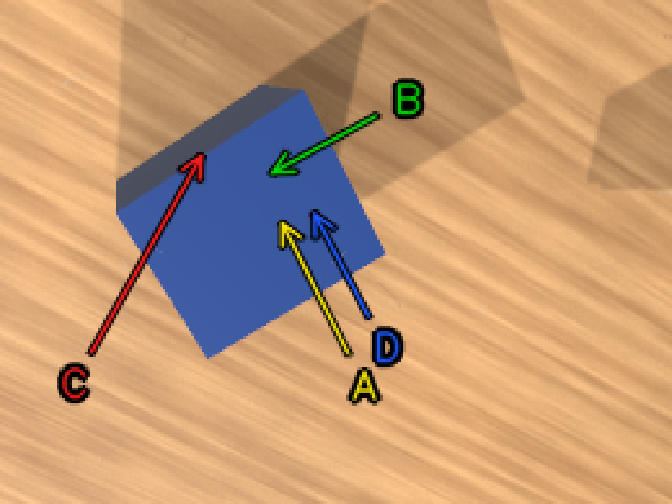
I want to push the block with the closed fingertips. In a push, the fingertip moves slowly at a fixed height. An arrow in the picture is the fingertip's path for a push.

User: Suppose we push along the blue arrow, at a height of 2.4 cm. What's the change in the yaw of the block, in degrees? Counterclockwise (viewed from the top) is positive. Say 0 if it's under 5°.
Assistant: 28
